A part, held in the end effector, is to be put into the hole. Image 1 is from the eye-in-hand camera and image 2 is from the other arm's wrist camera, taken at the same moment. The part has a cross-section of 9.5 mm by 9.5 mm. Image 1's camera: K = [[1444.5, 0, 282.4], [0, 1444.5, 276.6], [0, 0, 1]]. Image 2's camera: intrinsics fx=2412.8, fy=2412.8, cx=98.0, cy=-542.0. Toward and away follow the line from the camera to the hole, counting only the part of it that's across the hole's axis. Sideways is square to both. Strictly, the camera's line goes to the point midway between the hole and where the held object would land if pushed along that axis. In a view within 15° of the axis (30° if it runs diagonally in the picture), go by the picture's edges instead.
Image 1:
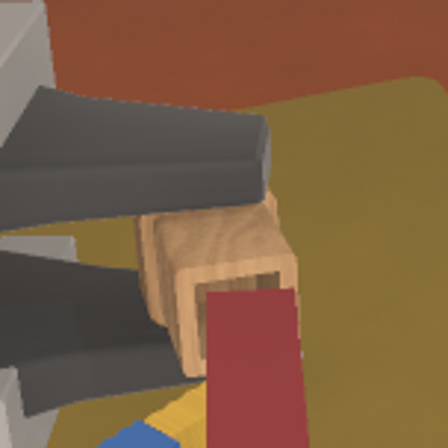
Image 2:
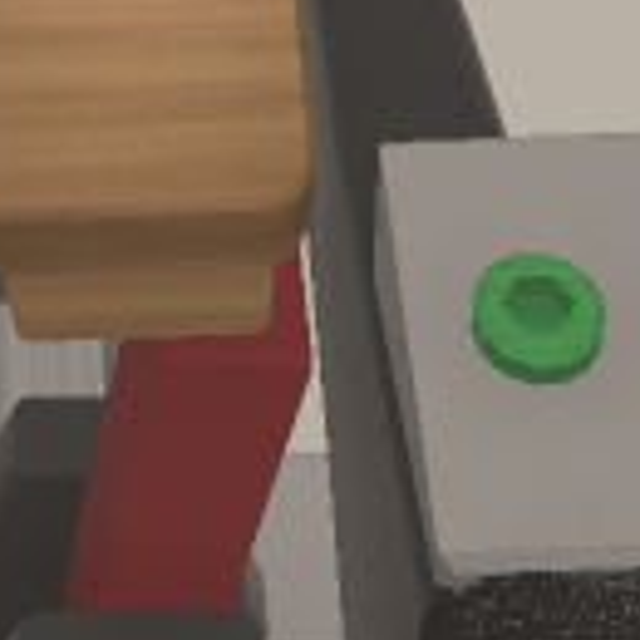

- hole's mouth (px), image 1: (239,316)
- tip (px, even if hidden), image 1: (252,322)
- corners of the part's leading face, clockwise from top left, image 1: (211,293), (289,289), (291,351), (215,354)
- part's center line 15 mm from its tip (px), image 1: (256,413)
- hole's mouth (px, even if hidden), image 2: (137,210)
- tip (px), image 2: (230,287)
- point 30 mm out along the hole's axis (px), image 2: (143,367)
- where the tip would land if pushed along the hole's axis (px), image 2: (233,220)
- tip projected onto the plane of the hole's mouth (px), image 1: (229,275)
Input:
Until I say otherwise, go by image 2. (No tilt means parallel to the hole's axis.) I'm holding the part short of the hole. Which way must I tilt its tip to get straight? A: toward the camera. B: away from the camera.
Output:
A
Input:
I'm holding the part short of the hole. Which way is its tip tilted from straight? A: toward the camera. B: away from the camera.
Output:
B
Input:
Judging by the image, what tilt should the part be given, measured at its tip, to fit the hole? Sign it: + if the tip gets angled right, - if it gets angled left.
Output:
-8°
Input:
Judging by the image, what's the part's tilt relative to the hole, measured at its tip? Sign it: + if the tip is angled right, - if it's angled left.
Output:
8°
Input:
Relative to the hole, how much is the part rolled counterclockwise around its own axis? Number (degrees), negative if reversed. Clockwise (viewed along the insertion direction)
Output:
0
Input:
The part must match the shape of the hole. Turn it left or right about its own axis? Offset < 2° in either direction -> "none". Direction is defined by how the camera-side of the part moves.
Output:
none
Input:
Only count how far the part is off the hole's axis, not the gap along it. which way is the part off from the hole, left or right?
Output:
right
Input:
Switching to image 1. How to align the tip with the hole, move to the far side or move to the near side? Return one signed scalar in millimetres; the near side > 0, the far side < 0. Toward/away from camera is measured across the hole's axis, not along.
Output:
-5
